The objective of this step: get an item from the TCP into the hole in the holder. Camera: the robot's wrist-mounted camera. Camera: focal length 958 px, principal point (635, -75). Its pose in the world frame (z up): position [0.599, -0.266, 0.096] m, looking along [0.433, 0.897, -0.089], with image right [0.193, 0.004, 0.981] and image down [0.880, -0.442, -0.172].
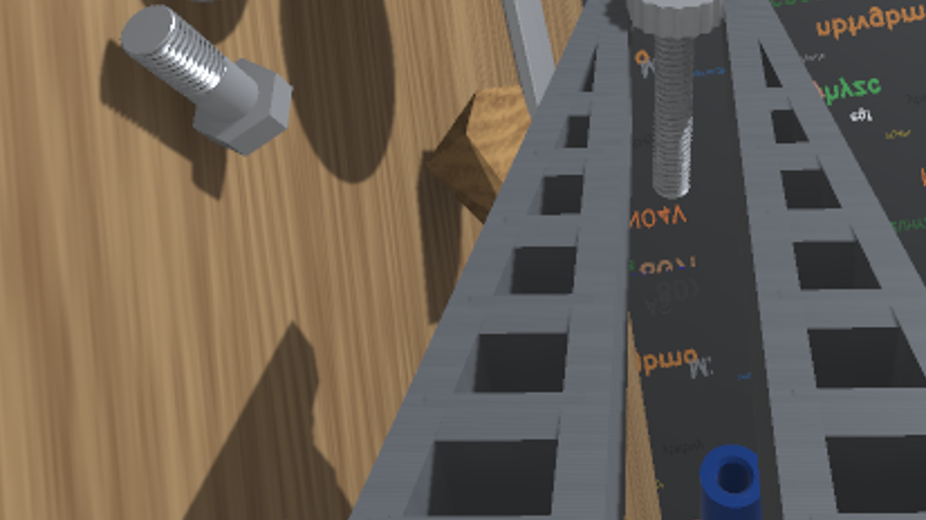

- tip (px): (671, 186)
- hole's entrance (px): (733, 475)
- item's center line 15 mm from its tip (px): (673, 94)
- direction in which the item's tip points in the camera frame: [0.00, 0.91, 0.42]
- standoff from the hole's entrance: 58 mm
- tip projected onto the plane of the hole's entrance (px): (680, 467)
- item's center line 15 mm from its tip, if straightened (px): (668, 95)

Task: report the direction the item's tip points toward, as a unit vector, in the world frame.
[0.98, -0.02, -0.19]

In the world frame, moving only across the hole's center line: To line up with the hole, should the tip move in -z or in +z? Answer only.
+z

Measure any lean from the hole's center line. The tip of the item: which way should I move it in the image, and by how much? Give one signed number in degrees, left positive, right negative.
-2°

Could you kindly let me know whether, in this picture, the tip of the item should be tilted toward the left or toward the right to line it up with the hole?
The tip should be tilted toward the right.

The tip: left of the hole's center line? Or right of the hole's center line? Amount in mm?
8 mm left

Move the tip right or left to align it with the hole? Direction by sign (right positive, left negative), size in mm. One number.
8

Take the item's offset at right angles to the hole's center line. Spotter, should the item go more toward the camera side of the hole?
Yes

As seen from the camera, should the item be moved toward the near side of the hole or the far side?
near

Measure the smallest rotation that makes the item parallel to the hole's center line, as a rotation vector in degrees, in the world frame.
[0, -2, 0]

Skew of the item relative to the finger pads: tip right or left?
left
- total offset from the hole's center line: 8 mm
